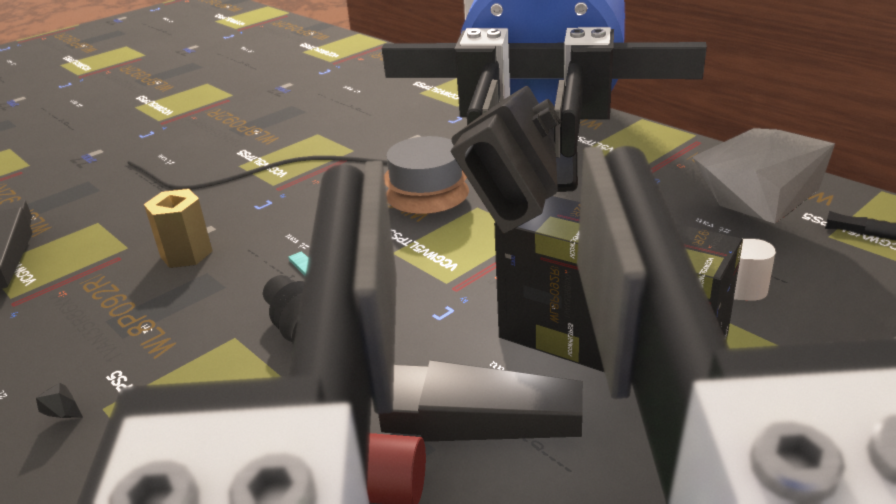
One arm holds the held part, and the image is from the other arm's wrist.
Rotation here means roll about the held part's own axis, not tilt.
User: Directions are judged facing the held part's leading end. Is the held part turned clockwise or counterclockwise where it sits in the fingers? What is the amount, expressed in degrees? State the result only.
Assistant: Counterclockwise, 32 deg
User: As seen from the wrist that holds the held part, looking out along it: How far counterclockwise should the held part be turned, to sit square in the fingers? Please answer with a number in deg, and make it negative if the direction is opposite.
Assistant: 32
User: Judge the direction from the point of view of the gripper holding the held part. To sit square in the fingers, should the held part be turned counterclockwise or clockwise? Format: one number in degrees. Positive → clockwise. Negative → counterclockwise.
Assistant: -32
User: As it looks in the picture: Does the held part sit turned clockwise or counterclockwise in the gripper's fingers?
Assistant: Counterclockwise
